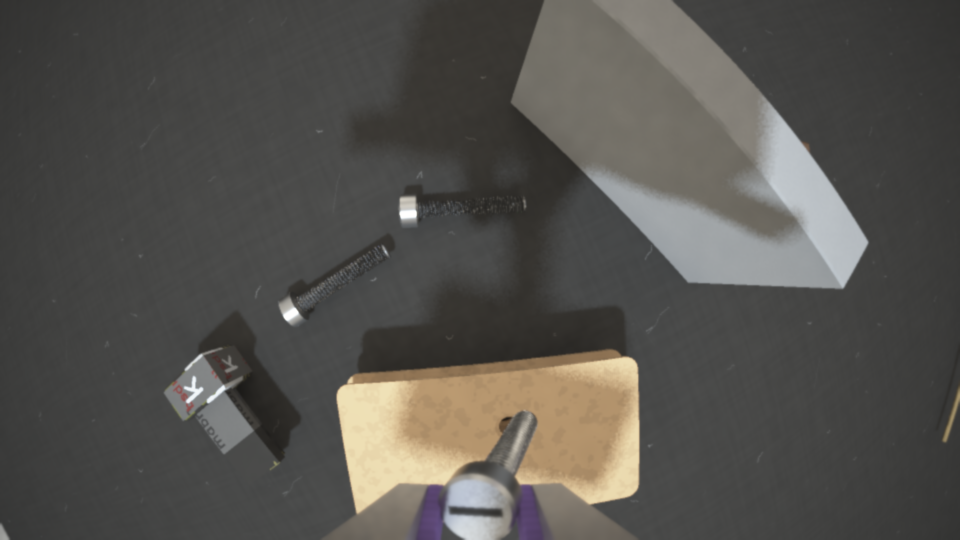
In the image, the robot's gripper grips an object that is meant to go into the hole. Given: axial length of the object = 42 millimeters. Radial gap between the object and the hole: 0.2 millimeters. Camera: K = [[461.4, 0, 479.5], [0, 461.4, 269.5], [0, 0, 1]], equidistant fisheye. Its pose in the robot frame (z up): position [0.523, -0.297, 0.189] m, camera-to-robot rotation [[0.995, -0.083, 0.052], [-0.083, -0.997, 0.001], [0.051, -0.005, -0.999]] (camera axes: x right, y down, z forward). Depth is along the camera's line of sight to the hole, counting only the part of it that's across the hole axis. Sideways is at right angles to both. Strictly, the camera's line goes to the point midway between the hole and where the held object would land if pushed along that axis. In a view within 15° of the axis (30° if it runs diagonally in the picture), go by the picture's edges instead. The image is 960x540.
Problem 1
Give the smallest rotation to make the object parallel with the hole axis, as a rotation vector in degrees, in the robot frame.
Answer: [2, 18, 0]
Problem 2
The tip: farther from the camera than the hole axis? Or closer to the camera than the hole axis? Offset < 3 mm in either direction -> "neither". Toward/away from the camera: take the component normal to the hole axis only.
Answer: Closer
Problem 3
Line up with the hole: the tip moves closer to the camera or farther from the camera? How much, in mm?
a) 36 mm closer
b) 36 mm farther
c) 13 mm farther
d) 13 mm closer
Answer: c
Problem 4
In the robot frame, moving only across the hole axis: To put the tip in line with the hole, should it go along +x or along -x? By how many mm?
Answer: 0 mm
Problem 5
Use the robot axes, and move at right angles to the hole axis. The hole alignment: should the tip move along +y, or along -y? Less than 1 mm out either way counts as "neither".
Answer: -y
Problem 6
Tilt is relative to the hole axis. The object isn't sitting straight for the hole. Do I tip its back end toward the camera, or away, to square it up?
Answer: Away
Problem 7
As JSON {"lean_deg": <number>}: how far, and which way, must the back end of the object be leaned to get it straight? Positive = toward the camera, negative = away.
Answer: {"lean_deg": -7}
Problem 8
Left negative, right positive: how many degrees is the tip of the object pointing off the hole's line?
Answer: 16°
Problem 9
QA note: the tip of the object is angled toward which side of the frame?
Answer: Right
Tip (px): (525, 422)
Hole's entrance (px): (509, 427)
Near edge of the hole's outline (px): (505, 418)
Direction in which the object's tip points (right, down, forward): [0.25, 0.01, 0.97]
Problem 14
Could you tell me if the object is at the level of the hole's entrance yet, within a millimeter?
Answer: No
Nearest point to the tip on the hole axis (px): (527, 477)
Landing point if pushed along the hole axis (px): (507, 384)
